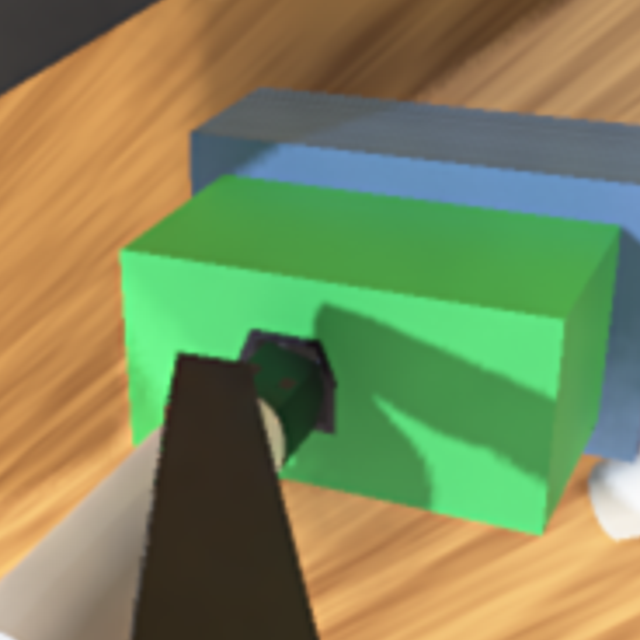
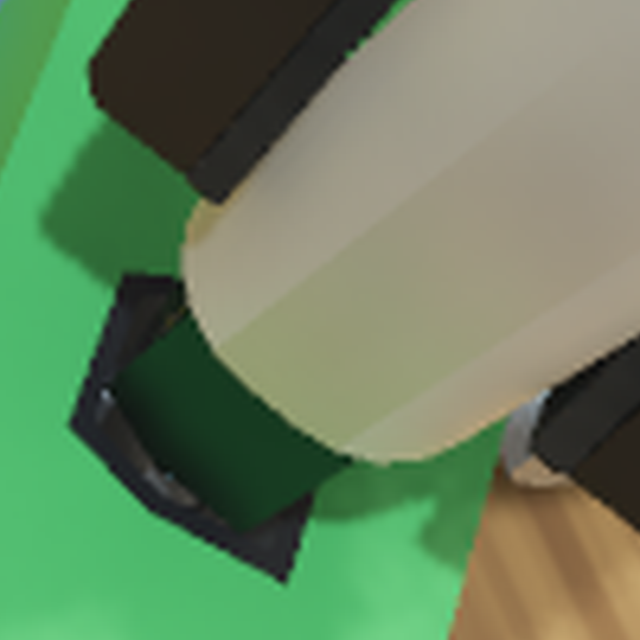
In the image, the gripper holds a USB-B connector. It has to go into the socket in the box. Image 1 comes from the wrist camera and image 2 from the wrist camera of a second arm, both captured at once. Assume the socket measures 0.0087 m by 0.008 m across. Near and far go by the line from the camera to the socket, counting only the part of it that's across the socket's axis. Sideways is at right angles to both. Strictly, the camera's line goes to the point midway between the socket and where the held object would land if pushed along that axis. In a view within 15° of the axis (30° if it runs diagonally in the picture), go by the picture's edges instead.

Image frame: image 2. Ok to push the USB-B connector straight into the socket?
Not yet. Turn the USB-B connector 13.5 degrees counterclockwise, as seen from its rear end. Then guide it straight in.
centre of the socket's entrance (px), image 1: [285, 380]
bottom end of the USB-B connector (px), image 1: [287, 381]
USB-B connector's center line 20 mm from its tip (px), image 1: [192, 483]
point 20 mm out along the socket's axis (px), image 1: [194, 478]
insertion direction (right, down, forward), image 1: [0.44, -0.45, 0.78]
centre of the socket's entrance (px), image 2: [208, 406]
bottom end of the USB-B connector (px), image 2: [212, 398]
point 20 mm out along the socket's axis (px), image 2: [414, 234]
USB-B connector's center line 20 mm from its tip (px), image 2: [426, 238]
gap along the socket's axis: 0.3 mm
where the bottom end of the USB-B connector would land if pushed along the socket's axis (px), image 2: [210, 400]
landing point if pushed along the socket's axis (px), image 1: [288, 380]
